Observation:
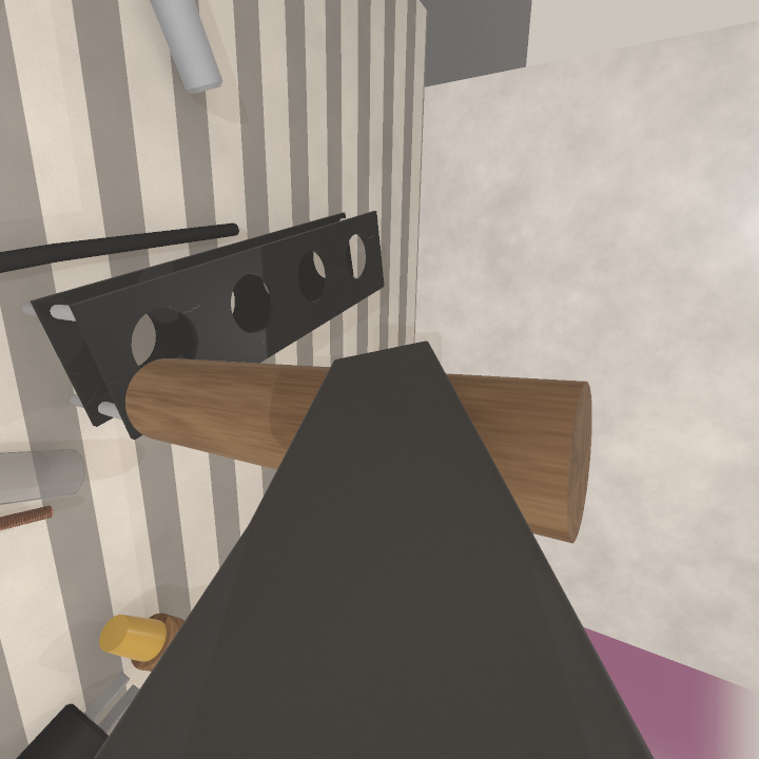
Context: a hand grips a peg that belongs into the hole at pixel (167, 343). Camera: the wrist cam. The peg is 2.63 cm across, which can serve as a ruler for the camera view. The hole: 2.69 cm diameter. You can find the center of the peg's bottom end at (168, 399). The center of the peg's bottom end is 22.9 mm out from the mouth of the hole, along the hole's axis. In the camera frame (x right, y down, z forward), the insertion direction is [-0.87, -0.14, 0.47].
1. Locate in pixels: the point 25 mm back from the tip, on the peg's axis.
(217, 406)
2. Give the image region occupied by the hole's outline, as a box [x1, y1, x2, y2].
[131, 307, 198, 379]
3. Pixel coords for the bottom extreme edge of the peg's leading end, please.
(160, 440)
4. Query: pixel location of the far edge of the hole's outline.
(197, 351)
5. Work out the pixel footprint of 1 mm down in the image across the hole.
2.7
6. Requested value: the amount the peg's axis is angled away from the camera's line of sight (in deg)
31
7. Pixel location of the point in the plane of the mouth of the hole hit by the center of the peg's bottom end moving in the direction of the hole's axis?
(125, 388)
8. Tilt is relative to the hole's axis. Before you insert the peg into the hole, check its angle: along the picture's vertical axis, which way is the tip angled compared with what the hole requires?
Down
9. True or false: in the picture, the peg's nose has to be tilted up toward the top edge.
True
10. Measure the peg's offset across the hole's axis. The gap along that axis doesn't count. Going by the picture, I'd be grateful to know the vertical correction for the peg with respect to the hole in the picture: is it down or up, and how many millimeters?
Up, 18.7 mm
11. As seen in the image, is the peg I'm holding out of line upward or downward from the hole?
downward
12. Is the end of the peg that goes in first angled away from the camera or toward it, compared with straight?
away
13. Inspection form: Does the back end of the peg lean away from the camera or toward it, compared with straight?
The back end leans 6° toward the camera.
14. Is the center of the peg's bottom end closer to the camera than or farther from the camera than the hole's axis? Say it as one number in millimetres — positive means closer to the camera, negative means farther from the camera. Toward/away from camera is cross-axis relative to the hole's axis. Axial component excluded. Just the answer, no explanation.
11.2
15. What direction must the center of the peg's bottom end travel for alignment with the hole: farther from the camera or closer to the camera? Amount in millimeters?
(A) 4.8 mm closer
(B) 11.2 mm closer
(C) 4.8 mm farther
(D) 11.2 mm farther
D
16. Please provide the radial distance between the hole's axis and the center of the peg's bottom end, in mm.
21.8
